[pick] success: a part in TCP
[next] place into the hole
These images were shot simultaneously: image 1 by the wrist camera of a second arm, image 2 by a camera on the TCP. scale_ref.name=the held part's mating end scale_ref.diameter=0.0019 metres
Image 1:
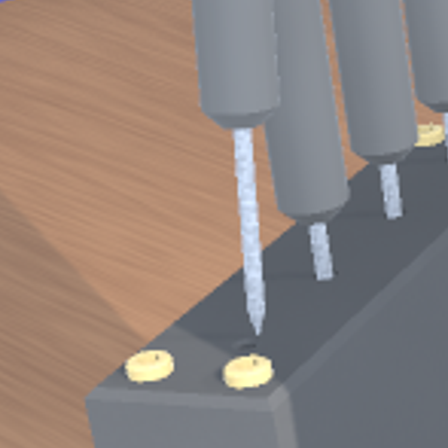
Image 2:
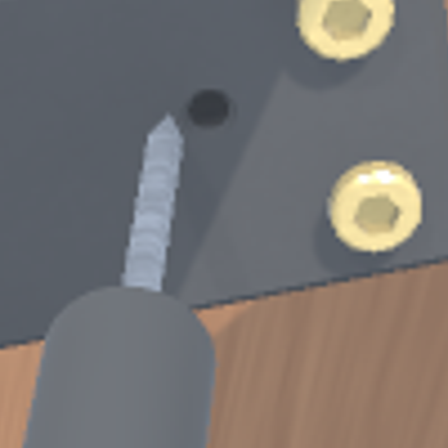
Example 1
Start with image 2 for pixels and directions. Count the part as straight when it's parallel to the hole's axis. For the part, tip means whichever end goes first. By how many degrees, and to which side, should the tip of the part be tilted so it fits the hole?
7.2° to the left

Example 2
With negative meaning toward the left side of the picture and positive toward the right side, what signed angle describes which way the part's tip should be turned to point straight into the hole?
-7.2°

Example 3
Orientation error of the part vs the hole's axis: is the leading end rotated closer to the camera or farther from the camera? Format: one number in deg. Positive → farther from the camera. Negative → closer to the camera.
1.4
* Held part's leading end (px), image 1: (258, 334)
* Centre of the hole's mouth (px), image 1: (245, 344)
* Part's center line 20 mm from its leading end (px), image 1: (244, 156)
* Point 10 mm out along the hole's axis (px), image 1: (230, 259)
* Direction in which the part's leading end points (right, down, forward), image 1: [0.08, 0.93, 0.35]
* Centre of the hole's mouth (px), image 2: (209, 114)
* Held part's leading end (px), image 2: (169, 116)
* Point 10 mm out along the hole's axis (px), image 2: (221, 204)
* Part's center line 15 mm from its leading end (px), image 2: (146, 253)
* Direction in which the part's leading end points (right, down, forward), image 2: [0.13, -0.64, 0.76]
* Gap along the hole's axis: 0.2 mm
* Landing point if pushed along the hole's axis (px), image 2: (169, 115)
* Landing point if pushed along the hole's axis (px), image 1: (258, 336)
